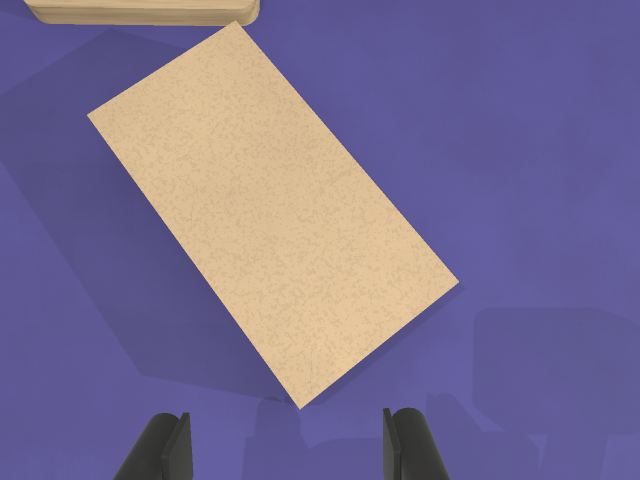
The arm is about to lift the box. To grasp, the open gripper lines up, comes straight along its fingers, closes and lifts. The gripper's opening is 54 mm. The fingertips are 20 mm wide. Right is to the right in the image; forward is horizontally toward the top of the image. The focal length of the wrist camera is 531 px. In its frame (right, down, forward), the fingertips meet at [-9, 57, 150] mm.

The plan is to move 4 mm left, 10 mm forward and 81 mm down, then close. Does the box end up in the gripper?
No

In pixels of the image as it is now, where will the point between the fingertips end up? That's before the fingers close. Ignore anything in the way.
[291, 398]

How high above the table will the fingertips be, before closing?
15 mm

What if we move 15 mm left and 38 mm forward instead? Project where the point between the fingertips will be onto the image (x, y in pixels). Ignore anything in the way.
[239, 309]

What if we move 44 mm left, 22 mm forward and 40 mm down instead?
[175, 367]

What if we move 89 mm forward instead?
[291, 153]

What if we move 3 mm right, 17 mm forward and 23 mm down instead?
[300, 380]

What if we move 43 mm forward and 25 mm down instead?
[293, 304]

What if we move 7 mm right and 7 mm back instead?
[311, 467]

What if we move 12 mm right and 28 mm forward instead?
[328, 341]
